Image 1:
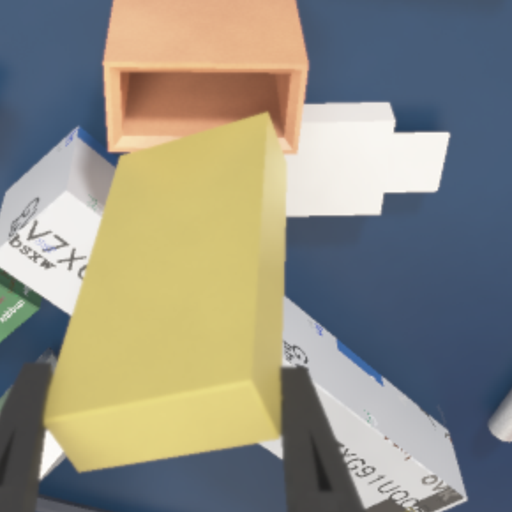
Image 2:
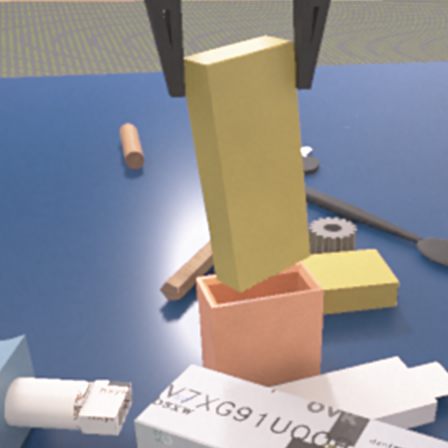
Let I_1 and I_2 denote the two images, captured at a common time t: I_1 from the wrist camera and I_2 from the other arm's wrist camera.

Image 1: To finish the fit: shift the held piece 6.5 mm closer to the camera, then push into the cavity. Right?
Not yet. Tilt the held piece's tail end 5.5° right, pivoting on its tip. Turn it 22.6° clockwise, as seen from its tail end. Then make that move, and slide it straight in.
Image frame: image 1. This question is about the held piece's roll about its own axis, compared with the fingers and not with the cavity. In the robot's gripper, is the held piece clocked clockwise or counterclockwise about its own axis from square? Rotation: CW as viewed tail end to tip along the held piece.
Counterclockwise
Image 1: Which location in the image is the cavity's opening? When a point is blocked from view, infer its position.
[204, 109]
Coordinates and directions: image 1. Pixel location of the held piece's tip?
[203, 158]
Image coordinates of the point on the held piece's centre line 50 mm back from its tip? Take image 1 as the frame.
[178, 308]
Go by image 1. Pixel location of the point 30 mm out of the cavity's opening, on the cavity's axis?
[205, 188]
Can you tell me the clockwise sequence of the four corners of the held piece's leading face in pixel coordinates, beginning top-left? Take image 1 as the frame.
[123, 156], [266, 113], [284, 161], [145, 199]
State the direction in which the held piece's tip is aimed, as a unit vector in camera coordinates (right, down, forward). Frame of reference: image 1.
[0.12, -0.65, 0.75]
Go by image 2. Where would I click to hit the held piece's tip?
[264, 269]
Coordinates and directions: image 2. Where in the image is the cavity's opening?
[259, 283]
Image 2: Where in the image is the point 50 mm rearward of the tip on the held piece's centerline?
[248, 138]
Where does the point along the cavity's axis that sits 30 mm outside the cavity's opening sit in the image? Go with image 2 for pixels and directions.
[259, 212]
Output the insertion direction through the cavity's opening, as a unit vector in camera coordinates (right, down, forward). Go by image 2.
[-0.06, 0.81, 0.58]
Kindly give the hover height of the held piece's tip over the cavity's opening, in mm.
9.8 mm
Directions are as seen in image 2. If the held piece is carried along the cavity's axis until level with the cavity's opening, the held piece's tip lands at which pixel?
[264, 291]
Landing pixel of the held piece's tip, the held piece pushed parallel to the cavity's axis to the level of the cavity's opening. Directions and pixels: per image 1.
[202, 134]
